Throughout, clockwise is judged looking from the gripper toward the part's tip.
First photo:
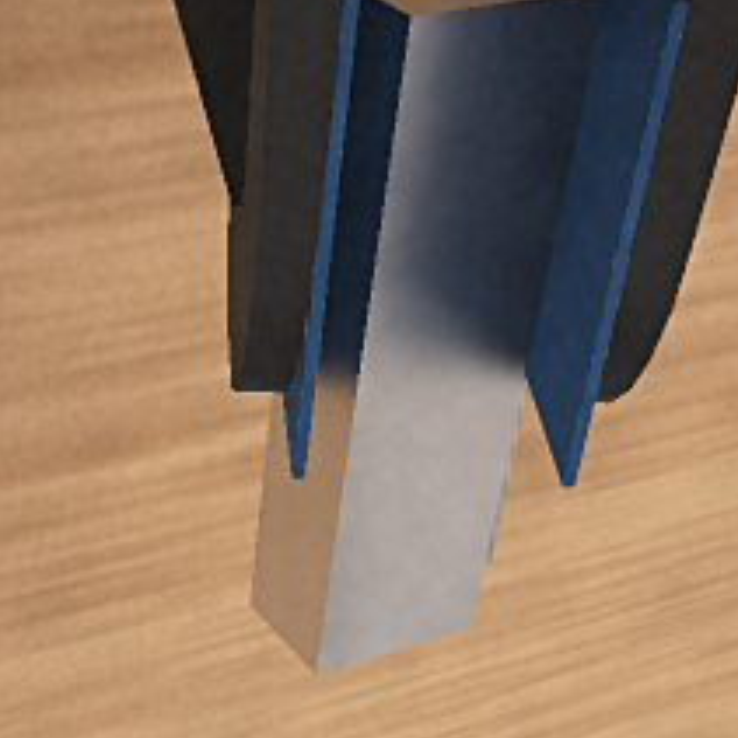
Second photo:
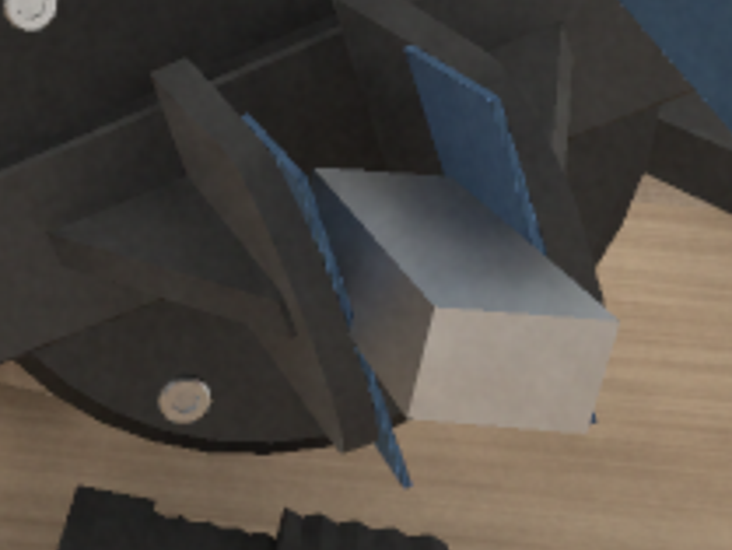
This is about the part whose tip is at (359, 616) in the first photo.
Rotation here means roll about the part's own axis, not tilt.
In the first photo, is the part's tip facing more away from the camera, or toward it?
Away
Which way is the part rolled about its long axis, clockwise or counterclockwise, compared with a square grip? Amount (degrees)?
Counterclockwise, 28°
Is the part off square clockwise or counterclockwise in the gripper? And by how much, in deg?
Counterclockwise, 28°
